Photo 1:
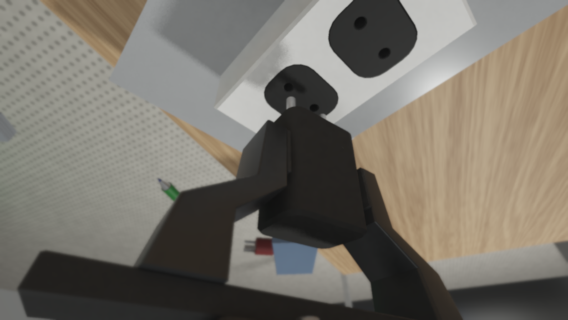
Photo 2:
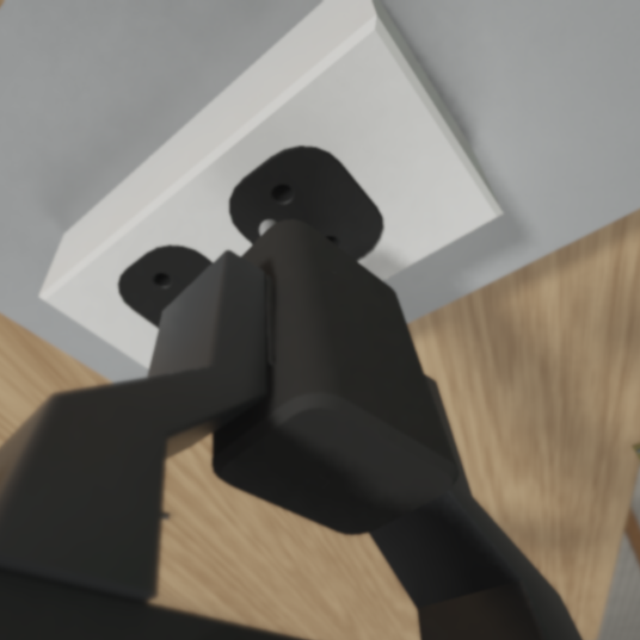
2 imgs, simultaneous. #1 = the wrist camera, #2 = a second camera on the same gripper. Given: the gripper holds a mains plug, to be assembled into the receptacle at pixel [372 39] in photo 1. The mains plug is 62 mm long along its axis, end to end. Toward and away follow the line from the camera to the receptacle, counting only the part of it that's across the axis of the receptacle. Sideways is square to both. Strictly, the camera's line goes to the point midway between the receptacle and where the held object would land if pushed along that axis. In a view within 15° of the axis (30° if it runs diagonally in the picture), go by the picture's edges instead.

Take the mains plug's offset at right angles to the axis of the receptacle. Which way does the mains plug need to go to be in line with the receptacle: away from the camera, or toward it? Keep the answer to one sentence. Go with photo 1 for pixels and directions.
It needs to go toward the camera.
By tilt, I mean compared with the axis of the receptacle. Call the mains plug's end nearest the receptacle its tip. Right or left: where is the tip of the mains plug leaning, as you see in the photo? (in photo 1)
right
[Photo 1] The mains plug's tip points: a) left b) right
b
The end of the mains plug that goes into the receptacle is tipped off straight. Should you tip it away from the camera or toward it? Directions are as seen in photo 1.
away
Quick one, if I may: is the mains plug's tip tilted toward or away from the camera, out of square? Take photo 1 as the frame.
Toward
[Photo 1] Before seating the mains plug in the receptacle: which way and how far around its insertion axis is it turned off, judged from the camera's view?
counterclockwise 9°
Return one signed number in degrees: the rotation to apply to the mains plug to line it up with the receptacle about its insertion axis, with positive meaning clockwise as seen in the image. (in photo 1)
9
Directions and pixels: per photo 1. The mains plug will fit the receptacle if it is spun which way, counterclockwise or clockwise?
clockwise
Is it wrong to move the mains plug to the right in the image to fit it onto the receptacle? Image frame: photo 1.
No
